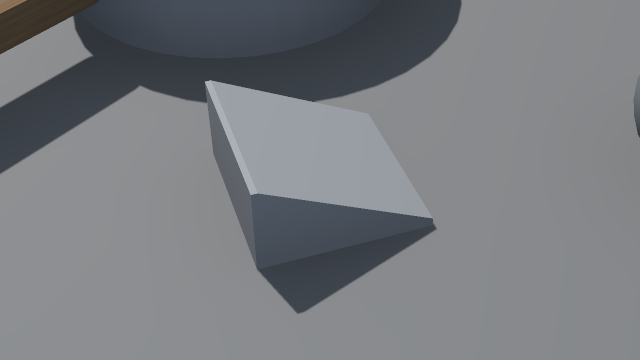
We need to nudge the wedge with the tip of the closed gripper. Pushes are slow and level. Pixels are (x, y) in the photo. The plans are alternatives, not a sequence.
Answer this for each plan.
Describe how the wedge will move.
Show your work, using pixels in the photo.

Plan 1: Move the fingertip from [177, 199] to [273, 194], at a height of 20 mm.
Center of mass: [294, 169]
Looking along the push, its line passes 21 mm right of the center of mass.
Pushing on the right turns it counterclockwise.
Answer: It slides, and turns counterclockwise by about 25° (seen from above).

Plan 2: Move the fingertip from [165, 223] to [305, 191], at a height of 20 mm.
Center of mass: [294, 169]
Looking along the push, its line passes 21 mm right of the center of mass.
Pushing on the right turns it counterclockwise.
Answer: It slides, and turns counterclockwise by about 35° (seen from above).

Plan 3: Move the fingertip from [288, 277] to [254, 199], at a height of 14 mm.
Center of mass: [294, 169]
Looking along the push, its line passes 16 mm left of the center of mass.
Pushing on the left turns it clockwise.
Answer: It slides, and turns clockwise by about 25° (seen from above).

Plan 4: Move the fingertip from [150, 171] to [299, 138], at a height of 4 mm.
Center of mass: [294, 169]
Looking along the push, its line passes 21 mm left of the center of mass.
Pushing on the left turns it clockwise.
Answer: It slides, and turns clockwise by about 55° (seen from above).
